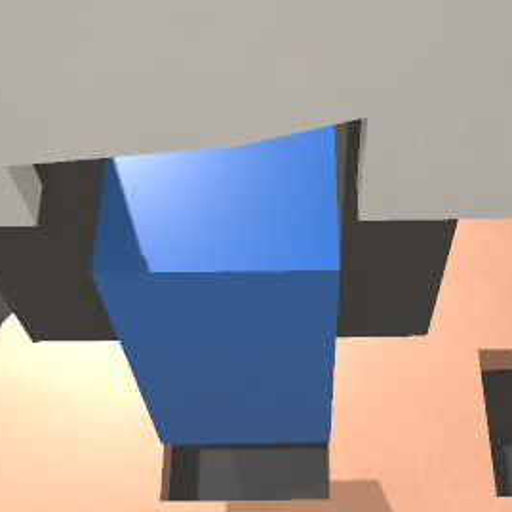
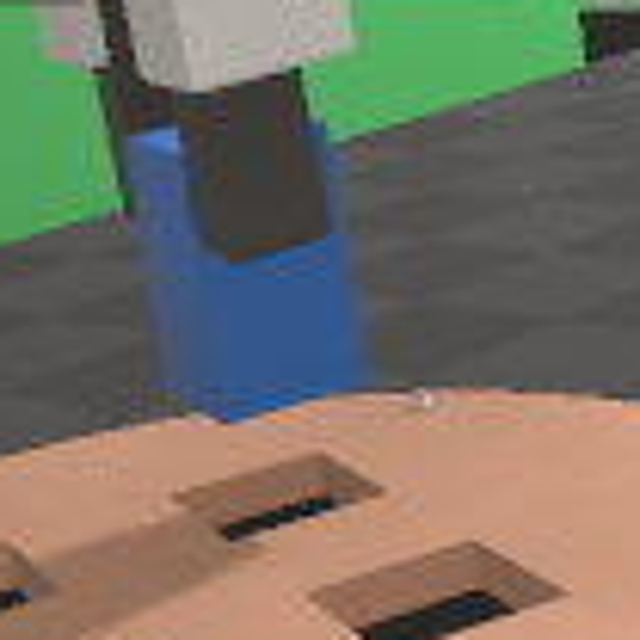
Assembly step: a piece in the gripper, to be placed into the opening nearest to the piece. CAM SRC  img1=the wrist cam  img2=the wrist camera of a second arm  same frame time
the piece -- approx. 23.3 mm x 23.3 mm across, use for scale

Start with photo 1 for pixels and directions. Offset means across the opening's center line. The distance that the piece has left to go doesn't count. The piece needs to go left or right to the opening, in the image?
Left

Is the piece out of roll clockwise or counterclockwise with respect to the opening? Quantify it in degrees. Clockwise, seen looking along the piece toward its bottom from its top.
0 degrees
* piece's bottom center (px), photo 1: [247, 369]
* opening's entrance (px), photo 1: [246, 423]
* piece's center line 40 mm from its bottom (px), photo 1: [220, 180]
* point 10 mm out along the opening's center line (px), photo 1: [242, 395]
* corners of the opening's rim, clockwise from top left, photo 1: [170, 354], [326, 351], [330, 499], [159, 501]
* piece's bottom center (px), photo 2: [266, 388]
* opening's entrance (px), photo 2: [276, 494]
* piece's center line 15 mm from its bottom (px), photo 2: [250, 294]
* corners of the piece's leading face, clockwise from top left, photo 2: [168, 392], [304, 354], [367, 384], [224, 426]
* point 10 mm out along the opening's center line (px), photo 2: [267, 432]
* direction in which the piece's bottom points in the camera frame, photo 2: [0.15, 0.97, 0.18]
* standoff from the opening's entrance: 17 mm
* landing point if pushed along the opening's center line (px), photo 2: [283, 495]
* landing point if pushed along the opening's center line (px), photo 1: [254, 420]

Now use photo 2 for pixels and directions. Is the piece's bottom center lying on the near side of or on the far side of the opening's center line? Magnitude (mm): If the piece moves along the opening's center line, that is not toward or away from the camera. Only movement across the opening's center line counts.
near side, 1 mm

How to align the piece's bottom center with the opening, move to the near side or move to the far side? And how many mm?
far side, 1 mm
